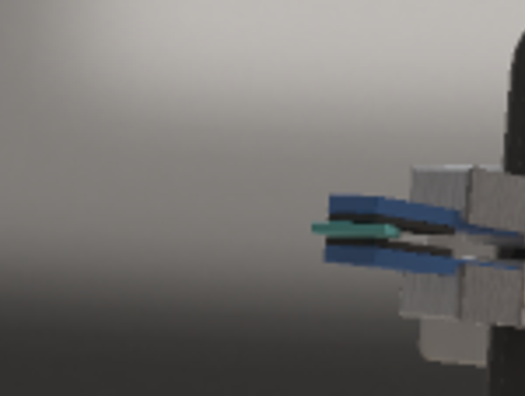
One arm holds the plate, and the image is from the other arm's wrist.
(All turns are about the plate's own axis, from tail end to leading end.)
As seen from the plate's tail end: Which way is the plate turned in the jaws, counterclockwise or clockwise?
Clockwise

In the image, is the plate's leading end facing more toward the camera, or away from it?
Toward

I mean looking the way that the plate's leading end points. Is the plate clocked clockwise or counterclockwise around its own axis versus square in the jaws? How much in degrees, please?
4° clockwise
